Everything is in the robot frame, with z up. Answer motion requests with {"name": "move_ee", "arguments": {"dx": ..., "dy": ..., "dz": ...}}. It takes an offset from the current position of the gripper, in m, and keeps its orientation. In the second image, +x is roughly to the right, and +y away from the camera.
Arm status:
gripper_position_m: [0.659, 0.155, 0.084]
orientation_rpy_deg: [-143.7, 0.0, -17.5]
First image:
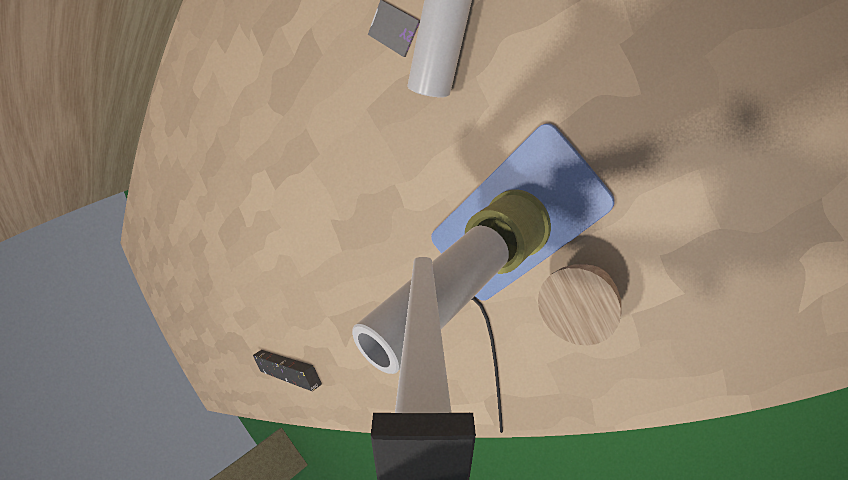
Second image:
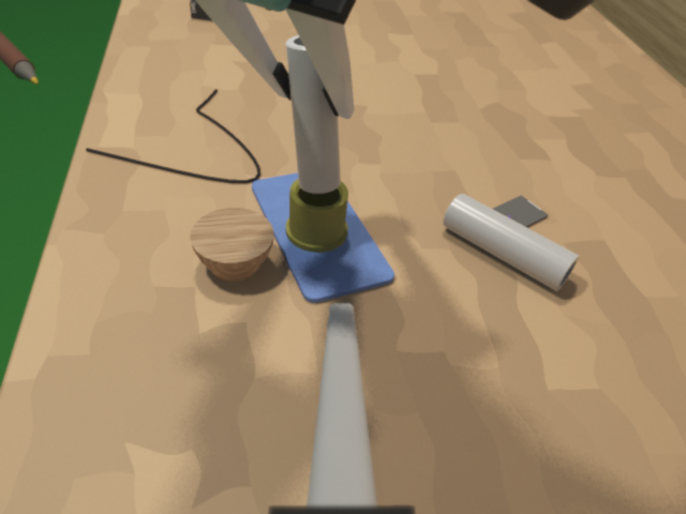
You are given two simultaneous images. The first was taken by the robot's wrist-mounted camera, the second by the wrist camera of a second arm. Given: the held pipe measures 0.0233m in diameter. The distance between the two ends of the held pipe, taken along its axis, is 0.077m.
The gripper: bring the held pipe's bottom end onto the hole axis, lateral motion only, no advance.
{"name": "move_ee", "arguments": {"dx": 0.000, "dy": 0.000, "dz": 0.000}}

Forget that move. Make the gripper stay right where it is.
{"name": "move_ee", "arguments": {"dx": 0.000, "dy": 0.000, "dz": 0.000}}
